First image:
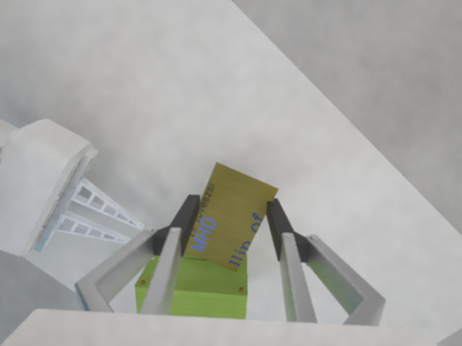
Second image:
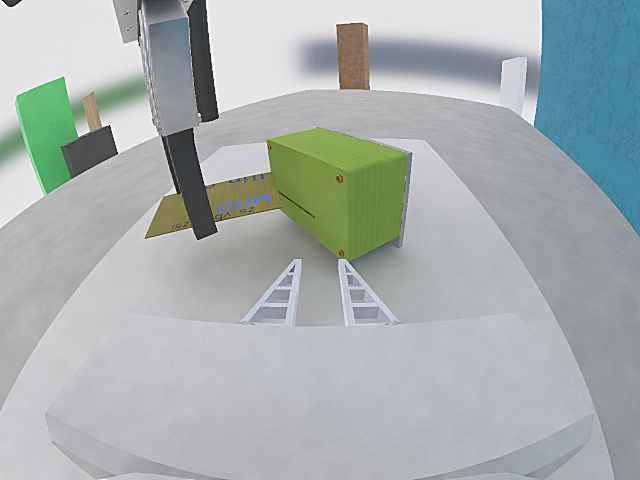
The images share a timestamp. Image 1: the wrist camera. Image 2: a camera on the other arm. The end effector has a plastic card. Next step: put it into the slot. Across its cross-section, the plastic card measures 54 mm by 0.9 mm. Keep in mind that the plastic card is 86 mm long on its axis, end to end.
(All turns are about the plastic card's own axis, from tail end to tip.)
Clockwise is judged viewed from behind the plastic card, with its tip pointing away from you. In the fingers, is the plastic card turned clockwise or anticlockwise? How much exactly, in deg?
3.5° clockwise

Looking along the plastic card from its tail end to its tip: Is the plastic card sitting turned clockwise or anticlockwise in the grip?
clockwise
